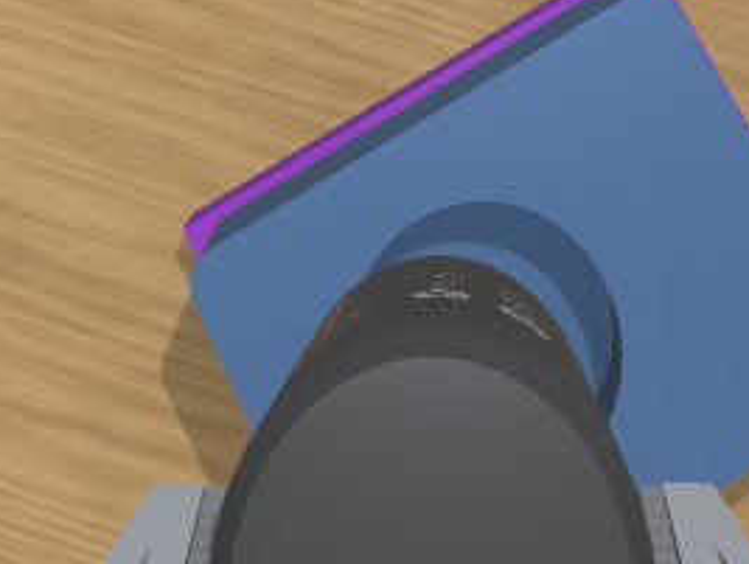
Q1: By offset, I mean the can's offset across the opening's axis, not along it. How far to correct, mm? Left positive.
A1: -6.3 mm

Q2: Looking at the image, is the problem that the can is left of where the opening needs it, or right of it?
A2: It's left of it.

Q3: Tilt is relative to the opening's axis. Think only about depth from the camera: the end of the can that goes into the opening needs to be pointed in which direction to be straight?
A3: Toward the camera

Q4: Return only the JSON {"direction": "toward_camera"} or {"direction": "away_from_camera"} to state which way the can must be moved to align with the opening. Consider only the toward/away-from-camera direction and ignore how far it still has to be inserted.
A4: {"direction": "away_from_camera"}

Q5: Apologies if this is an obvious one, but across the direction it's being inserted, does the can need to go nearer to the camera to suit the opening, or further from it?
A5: further
